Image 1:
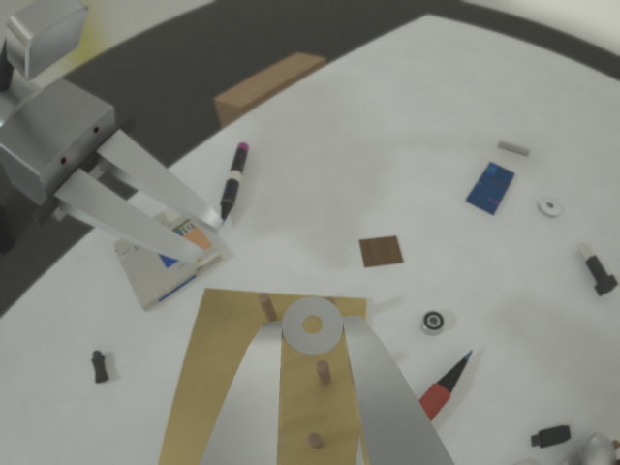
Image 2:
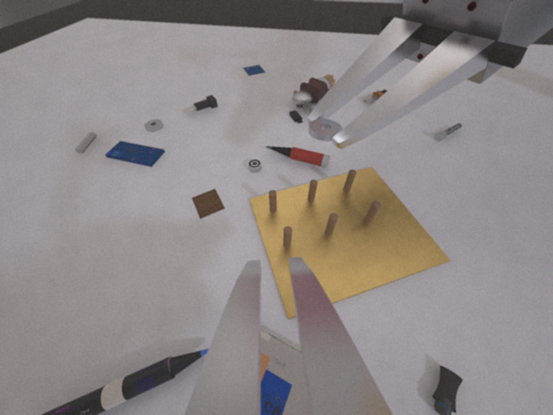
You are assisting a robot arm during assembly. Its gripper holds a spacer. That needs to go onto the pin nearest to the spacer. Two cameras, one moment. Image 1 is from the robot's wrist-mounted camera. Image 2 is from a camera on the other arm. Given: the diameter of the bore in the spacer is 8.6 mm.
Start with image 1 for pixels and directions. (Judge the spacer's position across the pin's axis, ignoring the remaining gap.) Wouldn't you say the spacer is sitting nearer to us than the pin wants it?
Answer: Yes
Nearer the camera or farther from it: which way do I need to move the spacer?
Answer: Farther from it.
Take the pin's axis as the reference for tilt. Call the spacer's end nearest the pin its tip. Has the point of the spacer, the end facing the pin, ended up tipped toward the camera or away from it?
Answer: Away from it
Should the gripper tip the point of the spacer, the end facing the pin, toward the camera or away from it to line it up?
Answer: Toward the camera
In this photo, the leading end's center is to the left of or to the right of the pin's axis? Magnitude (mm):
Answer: Left, 0.8 mm
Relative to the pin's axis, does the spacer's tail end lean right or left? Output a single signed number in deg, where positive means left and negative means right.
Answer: -3
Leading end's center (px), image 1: [312, 328]
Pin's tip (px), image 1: [322, 365]
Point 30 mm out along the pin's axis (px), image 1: [318, 347]
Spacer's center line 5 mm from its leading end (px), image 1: [312, 324]
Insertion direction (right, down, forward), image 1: [0.09, 0.64, 0.77]
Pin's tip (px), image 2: [314, 181]
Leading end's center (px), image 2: [324, 132]
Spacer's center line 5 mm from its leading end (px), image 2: [325, 126]
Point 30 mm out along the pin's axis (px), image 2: [318, 158]
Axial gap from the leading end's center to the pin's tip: 57.3 mm
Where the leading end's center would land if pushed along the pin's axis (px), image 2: [315, 181]
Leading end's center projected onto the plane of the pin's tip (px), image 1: [321, 367]
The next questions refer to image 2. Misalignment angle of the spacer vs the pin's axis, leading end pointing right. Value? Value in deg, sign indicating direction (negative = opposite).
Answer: -2
